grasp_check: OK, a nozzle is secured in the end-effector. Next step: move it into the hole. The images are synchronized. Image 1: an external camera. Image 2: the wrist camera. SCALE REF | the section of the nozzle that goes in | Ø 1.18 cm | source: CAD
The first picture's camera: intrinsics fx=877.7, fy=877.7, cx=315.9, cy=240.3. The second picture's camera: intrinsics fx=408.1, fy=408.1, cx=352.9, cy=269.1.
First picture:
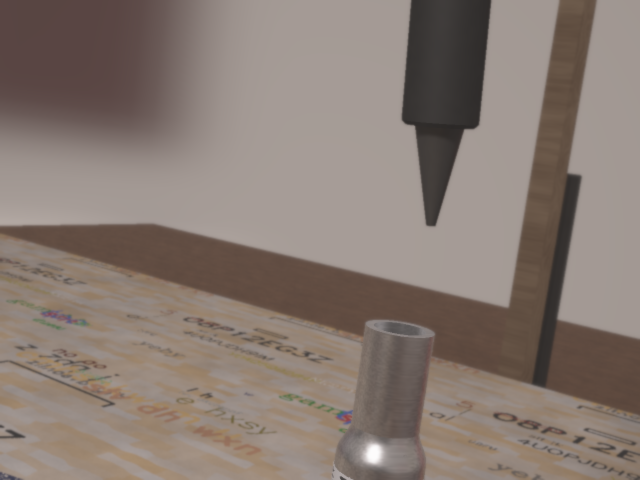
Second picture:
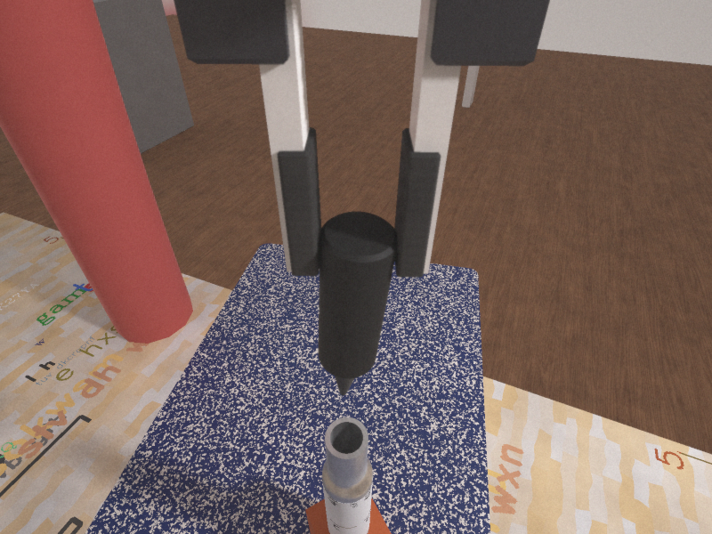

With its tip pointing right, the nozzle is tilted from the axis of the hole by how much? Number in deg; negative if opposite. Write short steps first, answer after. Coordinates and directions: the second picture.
Tip at (343, 392)
50 mm back along its center line: (352, 299)
If it were straight, that would be at (340, 291)
The difference has a component of 12.4 px right
At about 3.64 px/mm, that's 12.4 / 3.64 = 3.4 mm
Its tail end leans asin(3.4 / 50) = 4° that way, so its tip points left
So: -4
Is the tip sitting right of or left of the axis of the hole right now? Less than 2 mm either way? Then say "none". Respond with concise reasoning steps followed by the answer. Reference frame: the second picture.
Tip at (343, 392), hole at (346, 437)
Gap along the axis ≈ 25.9 mm
Pushed straight in, it lands at (344, 428)
Its miss has a component of 2.2 px left
Scale that way ≈ 2.53 px/mm
Offset = 2.2 / 2.53 = 0.9 mm
So: none
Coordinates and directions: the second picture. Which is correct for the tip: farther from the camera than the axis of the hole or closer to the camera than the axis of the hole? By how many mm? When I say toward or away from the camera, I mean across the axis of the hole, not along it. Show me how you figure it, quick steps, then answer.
The second picture: tip at (343, 392), hole at (346, 437)
The first picture: tip at (430, 225), hole at (400, 328)
Let g be the gap along the axis, d the offset away from the second picture's camera, and s the offset to the right in the second picture
s ≈ -0.9 mm
In the second picture it looks 14.8 mm out along the axis: 0.45 g + 0.89 d = 14.8
In the first picture it looks 25.5 mm out along the axis: 0.98 g - 0.21 s = 25.5
Solving: g = 25.8 mm, d = 3.6 mm
So: farther, 3.6 mm
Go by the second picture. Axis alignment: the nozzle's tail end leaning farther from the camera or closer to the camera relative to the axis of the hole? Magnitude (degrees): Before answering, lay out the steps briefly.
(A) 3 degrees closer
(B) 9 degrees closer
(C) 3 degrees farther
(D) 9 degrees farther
If it were straight, the nozzle would be seen about 32° from end-on
It's seen about 29° from end-on
Its tail end leans 32 - 29 = 3° closer to the camera, so its tip points farther from the camera
So: A
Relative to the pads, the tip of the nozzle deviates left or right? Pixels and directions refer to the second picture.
left
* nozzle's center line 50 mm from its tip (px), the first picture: (449, 11)
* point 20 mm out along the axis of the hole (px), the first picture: (412, 247)
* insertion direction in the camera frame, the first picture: [-0.13, 0.98, 0.12]
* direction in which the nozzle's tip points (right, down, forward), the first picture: [-0.06, 0.98, 0.18]
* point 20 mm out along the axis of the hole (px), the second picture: (346, 410)
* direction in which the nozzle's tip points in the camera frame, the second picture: [-0.07, 0.71, 0.70]
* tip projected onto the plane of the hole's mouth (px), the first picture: (414, 330)
